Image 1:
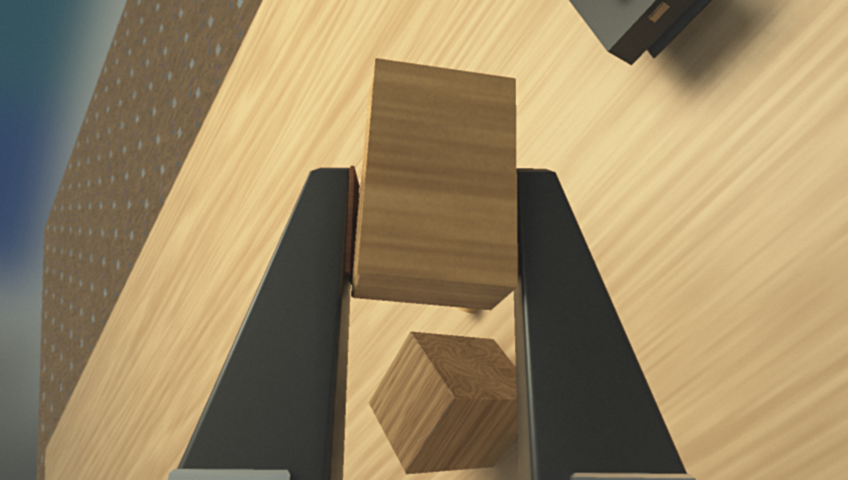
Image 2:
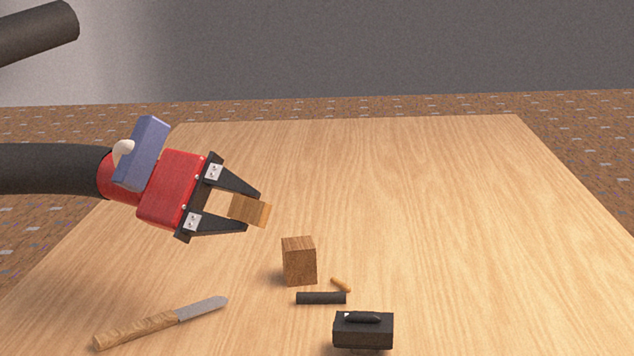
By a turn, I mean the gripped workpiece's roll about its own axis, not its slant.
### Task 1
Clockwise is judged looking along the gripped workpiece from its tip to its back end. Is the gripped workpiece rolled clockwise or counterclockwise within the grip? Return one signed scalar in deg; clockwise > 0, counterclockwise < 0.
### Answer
-11

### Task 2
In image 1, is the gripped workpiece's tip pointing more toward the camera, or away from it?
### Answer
Away

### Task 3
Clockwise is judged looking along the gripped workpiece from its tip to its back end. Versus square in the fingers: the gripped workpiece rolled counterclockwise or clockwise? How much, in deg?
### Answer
Counterclockwise, 11°

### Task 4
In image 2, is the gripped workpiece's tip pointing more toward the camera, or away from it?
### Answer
Toward
